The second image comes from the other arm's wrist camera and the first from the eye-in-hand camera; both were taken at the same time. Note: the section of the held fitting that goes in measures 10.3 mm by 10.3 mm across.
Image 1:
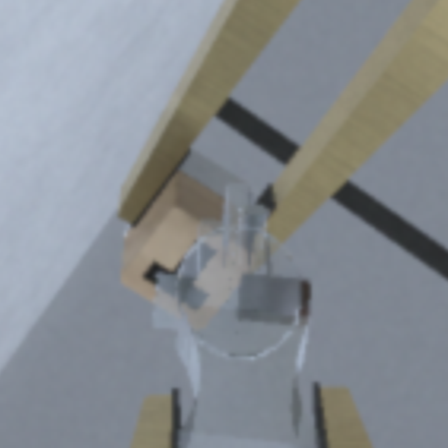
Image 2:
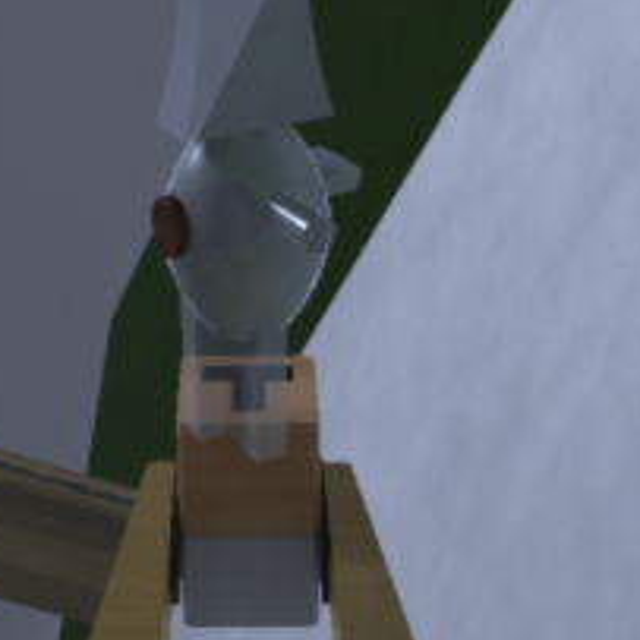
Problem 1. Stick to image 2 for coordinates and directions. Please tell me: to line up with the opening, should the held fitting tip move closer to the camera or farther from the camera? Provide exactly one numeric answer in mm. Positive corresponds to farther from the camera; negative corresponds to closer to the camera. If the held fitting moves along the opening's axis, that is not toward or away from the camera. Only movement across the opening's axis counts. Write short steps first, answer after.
Image 2: tip at (249, 437), opening at (247, 388)
Image 1: tip at (235, 211), opening at (188, 269)
Let g be the gap along the axis, d the offset away from image 2's camera, and s the offset to the right in image 2
s ≈ 0.1 mm
In image 2 it looks -5.1 mm out along the axis: 0.88 g + 0.48 d = -5.1
In image 1 it looks 7.1 mm across the axis (right is positive): -0.56 d - 0.83 s = 7.1
Solving: g = 1.2 mm, d = -12.8 mm
=> +12.8
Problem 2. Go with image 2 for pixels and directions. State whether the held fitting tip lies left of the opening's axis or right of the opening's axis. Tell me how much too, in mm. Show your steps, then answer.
Tip at (249, 437), opening at (247, 388)
Gap along the axis ≈ 1.2 mm
Pushed straight in, it lands at (249, 446)
Its miss has a component of 0.5 px right
Scale that way ≈ 9.02 px/mm
Offset = 0.5 / 9.02 = 0.1 mm
=> Right, 0.1 mm
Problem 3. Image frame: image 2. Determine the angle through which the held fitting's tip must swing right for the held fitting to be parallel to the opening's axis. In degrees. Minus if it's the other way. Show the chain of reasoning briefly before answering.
Tip at (249, 437)
30 mm back along its center line: (245, 172)
If it were straight, that would be at (245, 172)
The difference has a component of 0.0 px right
At about 9.86 px/mm, that's 0.0 / 9.86 = 0.0 mm
Its tail end leans asin(0.0 / 30) = 0° that way
=> 0
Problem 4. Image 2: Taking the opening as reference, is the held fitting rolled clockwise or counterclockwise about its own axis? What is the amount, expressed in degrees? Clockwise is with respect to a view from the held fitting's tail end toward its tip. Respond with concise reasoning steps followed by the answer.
Across its tip, its midline runs from (208, 448) to (289, 425)
Matched to the opening, that would run from (203, 437) to (295, 436)
So it's rolled about 28° counterclockwise
=> Counterclockwise, 28°
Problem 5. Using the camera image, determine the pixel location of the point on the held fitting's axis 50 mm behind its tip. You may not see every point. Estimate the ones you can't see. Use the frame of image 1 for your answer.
(246, 395)
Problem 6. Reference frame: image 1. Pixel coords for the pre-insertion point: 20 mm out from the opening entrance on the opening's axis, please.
(187, 336)
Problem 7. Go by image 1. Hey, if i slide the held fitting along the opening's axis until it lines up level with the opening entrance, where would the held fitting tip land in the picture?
(234, 208)
